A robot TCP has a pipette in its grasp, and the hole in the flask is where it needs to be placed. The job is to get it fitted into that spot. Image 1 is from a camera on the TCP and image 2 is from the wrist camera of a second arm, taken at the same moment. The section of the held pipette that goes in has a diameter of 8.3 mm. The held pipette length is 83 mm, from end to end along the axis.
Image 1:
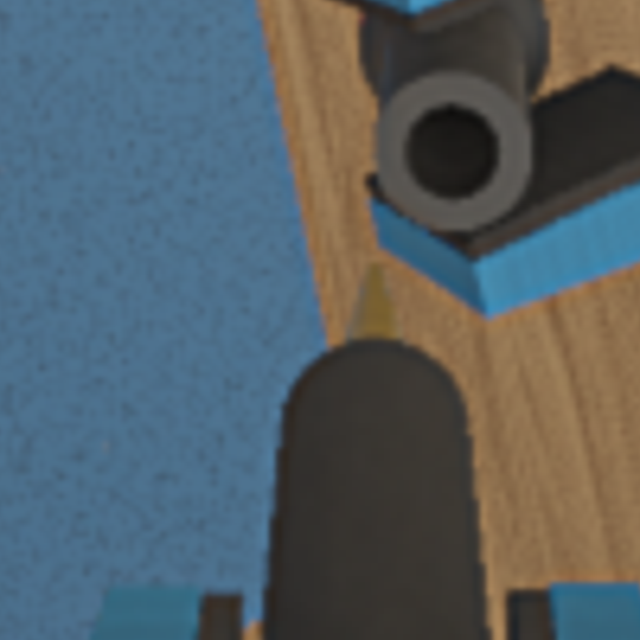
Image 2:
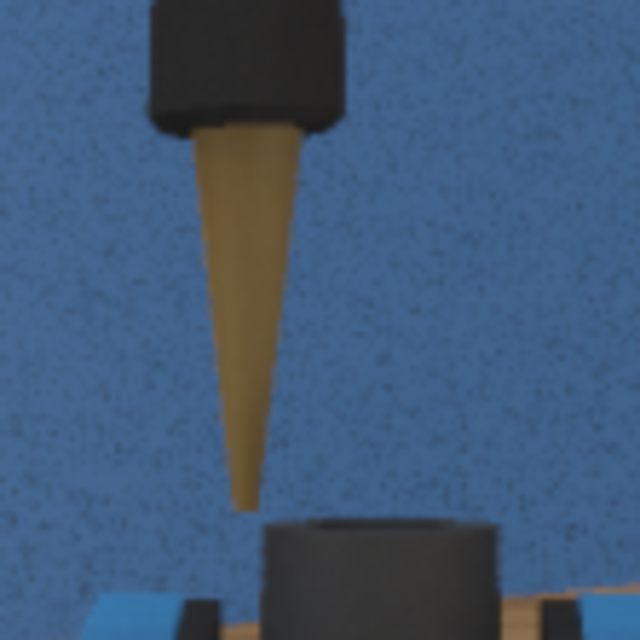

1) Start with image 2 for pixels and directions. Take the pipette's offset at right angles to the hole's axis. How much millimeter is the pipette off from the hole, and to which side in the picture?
9 mm to the left

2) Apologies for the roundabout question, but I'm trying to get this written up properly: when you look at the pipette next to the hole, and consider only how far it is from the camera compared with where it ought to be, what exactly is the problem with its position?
It's too far from the camera

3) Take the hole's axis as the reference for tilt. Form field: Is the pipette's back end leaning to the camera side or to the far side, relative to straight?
The back end leans 3° to the camera side.

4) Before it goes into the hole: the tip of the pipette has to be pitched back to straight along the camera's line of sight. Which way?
Toward the lens

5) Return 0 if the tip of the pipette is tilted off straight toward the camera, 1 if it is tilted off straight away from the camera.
1

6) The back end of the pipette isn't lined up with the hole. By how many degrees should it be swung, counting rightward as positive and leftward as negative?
+2°
